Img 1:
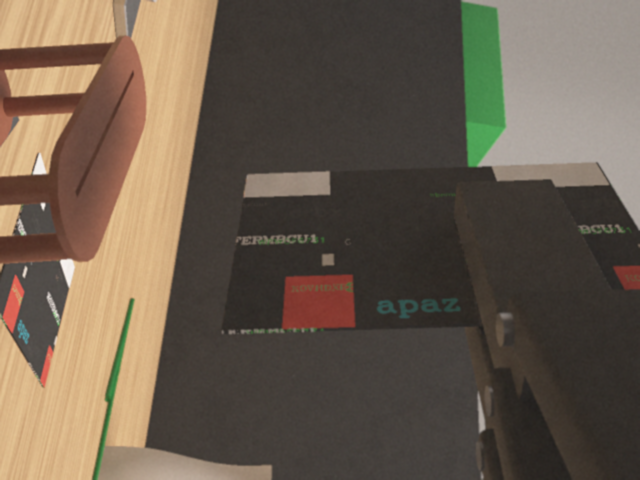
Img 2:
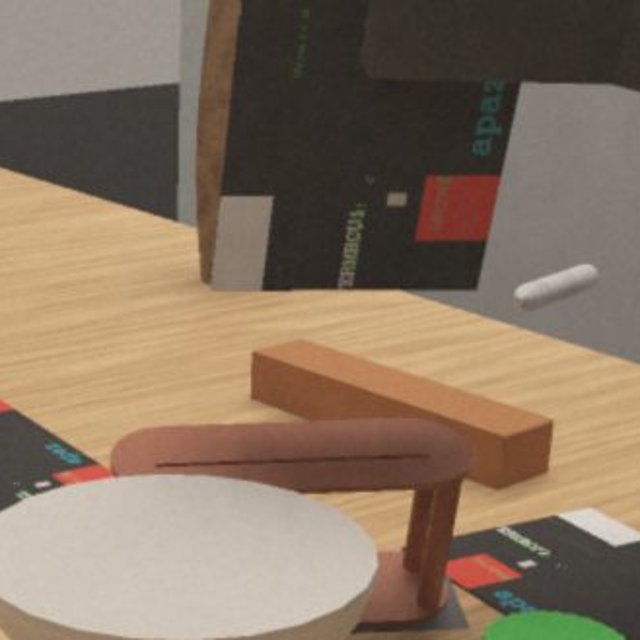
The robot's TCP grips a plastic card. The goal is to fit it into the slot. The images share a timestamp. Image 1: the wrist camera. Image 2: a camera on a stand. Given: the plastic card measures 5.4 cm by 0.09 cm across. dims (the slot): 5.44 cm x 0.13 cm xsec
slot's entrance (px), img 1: [109, 124]
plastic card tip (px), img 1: [236, 242]
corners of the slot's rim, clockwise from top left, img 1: [132, 71], [133, 76], [78, 194], [76, 188]
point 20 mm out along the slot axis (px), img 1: [204, 118]
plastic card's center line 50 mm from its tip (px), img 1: [468, 235]
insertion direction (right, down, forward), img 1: [-1.00, 0.06, 0.00]
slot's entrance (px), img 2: [292, 460]
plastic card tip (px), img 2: [344, 290]
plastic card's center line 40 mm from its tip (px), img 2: [375, 97]
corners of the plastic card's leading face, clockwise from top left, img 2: [217, 289], [468, 289], [470, 291], [217, 291]
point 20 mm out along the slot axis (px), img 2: [302, 373]
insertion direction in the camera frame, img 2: [0.00, 0.80, 0.60]
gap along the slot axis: 24 mm
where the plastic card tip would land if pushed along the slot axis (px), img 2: [332, 394]
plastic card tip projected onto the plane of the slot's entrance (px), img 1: [123, 249]

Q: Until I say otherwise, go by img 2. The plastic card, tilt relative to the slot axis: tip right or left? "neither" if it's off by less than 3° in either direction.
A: neither

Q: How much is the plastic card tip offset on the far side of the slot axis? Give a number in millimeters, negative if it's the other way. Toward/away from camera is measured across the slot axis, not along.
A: +26

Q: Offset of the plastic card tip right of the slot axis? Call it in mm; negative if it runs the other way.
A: +6

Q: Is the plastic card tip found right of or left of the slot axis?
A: right

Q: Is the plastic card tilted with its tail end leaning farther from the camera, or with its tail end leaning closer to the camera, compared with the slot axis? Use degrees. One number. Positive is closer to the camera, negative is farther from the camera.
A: -1

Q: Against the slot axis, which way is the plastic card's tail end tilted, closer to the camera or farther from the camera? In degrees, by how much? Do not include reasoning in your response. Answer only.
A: farther, 1°

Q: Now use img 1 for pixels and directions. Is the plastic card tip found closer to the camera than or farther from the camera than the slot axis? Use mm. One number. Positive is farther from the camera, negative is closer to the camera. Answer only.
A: +2

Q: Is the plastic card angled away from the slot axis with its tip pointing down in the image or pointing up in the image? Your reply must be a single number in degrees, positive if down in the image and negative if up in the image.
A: -1
